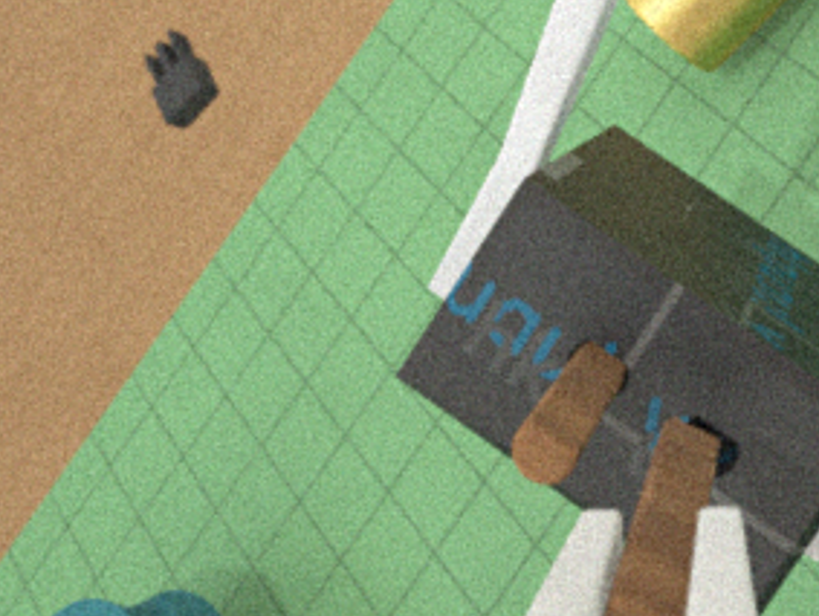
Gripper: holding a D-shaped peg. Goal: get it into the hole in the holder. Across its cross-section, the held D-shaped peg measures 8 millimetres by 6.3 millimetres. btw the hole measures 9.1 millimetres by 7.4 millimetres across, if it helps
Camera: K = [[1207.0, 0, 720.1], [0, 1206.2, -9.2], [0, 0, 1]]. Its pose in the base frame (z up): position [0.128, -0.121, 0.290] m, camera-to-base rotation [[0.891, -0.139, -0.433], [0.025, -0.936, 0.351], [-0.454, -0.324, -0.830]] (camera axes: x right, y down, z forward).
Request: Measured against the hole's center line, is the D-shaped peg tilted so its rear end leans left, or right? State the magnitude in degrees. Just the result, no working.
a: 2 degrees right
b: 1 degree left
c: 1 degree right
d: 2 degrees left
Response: a
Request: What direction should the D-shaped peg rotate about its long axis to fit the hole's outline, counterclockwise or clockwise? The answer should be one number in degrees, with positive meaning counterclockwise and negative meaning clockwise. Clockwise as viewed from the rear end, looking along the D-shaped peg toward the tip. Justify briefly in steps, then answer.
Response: Across its tip, its midline runs from (665, 430) to (711, 453)
Matched to the hole, that would run from (667, 427) to (710, 456)
So it's rolled about 8° counterclockwise
Answer: -8
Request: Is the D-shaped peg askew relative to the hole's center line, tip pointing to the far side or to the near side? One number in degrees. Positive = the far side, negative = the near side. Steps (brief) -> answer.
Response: Tip at (688, 442)
30 mm back along its center line: (667, 530)
If it were straight, that would be at (652, 545)
The difference has a component of 18.7 px to the near side
At about 9.08 px/mm, that's 18.7 / 9.08 = 2.1 mm
Its rear end leans asin(2.1 / 30) = 4° that way, so its tip points to the far side
Answer: 4
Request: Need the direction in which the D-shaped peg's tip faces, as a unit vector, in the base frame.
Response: [-0.40, 0.30, -0.87]
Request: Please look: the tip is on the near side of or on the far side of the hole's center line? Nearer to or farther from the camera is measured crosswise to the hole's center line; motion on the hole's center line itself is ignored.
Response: near side
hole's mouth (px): (708, 446)
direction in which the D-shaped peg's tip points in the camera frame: [0.05, 0.05, 1.00]
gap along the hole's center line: 12.0 mm
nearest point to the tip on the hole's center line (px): (697, 481)
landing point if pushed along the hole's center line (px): (699, 410)
